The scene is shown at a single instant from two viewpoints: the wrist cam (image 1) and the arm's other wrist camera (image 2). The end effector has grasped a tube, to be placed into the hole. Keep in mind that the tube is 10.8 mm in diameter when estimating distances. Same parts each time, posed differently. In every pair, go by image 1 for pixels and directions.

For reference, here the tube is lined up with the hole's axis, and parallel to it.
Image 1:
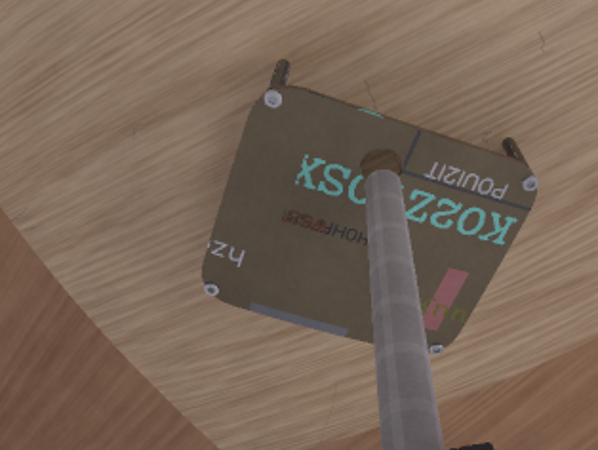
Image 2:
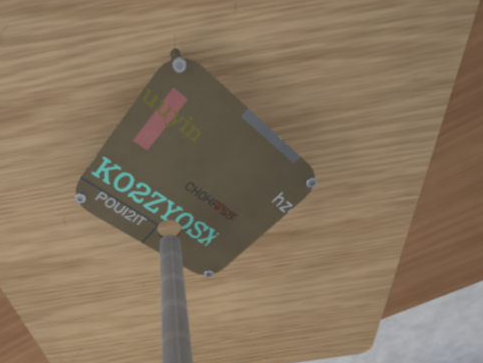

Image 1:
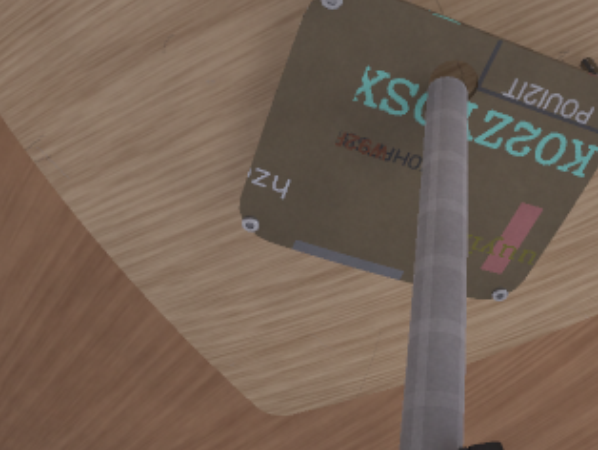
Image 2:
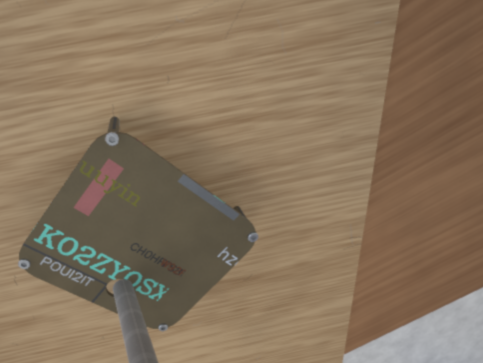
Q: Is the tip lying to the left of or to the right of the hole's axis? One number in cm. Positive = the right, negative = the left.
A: -0.23
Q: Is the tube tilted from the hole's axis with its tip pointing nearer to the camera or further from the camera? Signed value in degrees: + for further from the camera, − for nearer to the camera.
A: -11
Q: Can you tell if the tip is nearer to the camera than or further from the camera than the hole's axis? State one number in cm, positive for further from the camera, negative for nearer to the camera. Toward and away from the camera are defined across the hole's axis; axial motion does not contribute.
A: 0.15
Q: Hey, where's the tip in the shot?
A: (447, 92)
